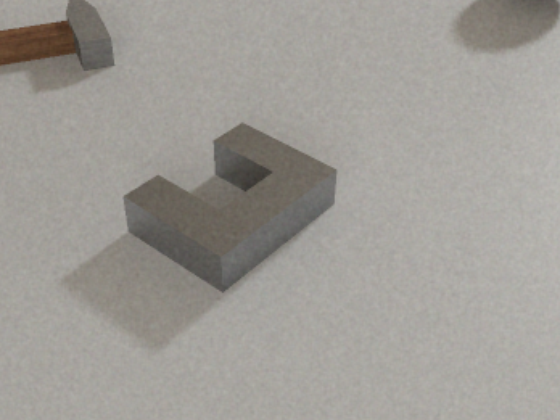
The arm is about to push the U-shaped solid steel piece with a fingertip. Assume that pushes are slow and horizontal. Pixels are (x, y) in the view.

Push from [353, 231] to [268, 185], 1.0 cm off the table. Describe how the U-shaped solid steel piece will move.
It slides, and turns counterclockwise by about 25° (seen from above).
